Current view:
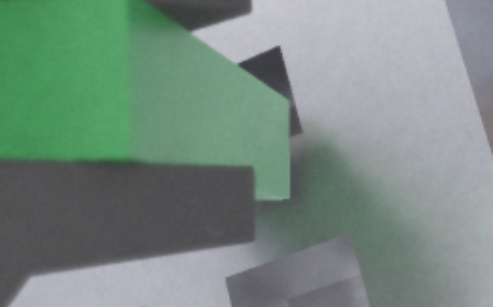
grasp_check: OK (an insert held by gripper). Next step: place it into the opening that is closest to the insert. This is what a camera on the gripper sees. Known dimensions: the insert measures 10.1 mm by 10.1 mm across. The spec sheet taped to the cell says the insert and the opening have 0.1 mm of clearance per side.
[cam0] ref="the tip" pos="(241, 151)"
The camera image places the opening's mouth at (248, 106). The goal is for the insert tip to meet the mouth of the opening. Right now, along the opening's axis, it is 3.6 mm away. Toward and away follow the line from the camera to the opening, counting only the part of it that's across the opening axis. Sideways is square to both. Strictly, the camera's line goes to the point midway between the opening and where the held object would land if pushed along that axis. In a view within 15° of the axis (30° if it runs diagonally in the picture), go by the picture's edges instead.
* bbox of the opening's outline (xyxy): [196, 44, 303, 167]
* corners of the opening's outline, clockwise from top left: (196, 81), (279, 44), (303, 132), (216, 167)
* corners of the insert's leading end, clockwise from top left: (193, 105), (288, 100), (290, 199), (194, 201)
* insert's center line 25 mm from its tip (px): (177, 127)
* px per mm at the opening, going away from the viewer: 8.1
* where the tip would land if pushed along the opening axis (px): (255, 159)
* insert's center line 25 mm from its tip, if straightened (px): (117, 83)

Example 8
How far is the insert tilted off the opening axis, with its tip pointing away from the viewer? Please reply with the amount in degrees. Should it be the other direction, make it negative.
16.1

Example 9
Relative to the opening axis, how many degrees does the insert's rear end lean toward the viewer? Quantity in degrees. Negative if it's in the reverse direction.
16.1

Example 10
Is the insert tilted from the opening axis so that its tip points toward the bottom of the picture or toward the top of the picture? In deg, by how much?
1.2° up

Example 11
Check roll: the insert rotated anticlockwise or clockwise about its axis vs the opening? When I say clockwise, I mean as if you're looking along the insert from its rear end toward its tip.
clockwise

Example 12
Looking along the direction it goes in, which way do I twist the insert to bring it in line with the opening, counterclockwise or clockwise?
Twist it 16.9° counterclockwise.

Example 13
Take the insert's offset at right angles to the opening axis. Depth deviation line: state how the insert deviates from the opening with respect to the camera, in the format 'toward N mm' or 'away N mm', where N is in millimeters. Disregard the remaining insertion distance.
toward 4.1 mm
